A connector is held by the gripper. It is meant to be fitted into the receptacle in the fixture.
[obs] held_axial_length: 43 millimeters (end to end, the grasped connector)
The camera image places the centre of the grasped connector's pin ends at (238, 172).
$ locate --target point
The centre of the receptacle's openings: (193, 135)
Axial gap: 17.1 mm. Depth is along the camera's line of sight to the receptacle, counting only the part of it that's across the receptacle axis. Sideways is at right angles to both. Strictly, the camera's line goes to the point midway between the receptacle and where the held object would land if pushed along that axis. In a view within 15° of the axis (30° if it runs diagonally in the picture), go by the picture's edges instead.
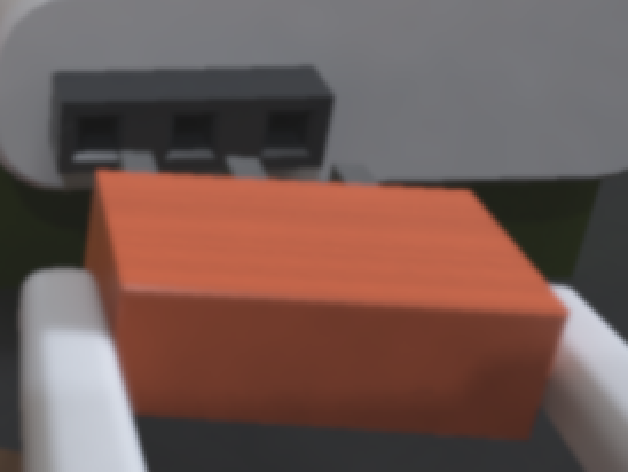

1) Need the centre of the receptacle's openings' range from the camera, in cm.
17.3 cm

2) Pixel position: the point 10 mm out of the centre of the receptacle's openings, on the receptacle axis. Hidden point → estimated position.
(209, 171)

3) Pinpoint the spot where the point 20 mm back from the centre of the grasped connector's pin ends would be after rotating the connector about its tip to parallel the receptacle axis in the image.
(283, 262)

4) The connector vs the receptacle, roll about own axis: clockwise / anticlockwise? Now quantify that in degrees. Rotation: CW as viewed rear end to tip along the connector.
3° clockwise

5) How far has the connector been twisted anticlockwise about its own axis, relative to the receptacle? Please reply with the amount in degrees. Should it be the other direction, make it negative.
-3

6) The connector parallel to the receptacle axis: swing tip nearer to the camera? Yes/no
Yes

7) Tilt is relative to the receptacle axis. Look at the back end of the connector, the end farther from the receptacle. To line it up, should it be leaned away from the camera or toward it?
Away

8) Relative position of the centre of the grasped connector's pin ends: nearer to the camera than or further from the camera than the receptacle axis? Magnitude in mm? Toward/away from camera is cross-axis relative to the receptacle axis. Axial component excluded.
2.5 mm nearer

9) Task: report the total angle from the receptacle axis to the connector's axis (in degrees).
5
